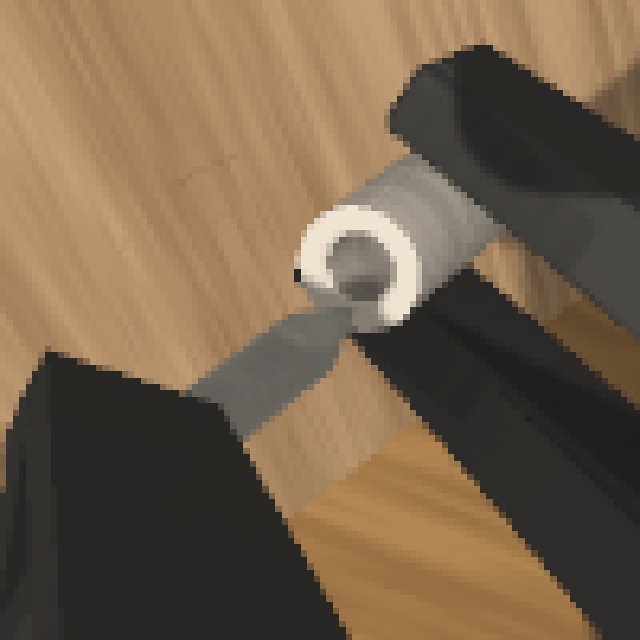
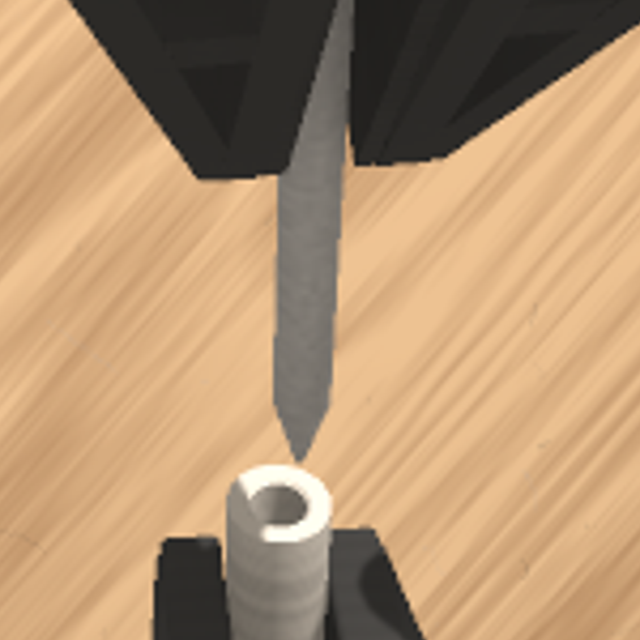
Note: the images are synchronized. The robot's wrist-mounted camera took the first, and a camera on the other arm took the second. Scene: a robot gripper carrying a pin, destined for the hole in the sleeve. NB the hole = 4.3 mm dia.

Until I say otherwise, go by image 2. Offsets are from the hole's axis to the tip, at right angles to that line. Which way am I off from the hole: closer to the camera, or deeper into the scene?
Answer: Closer to the camera.

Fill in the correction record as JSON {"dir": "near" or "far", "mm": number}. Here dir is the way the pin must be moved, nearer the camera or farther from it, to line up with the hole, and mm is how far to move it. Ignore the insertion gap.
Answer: {"dir": "far", "mm": 1.8}

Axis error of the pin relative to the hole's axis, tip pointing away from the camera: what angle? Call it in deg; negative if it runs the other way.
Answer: -0.5

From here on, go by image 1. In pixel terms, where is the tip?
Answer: (348, 312)

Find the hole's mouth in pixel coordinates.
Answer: (358, 269)

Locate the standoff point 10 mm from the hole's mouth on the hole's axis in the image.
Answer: (287, 324)

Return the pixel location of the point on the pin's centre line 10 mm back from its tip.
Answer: (273, 370)

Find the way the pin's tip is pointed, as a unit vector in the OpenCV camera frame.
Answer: [0.50, -0.40, 0.77]

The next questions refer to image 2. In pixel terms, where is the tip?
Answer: (299, 460)

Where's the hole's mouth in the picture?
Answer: (278, 502)

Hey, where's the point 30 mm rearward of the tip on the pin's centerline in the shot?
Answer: (313, 111)

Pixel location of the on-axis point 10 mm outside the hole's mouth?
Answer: (281, 408)

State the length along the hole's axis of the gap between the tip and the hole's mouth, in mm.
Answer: 6.6 mm

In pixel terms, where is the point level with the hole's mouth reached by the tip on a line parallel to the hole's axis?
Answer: (296, 522)

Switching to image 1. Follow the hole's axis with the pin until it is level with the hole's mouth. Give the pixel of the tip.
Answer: (394, 275)
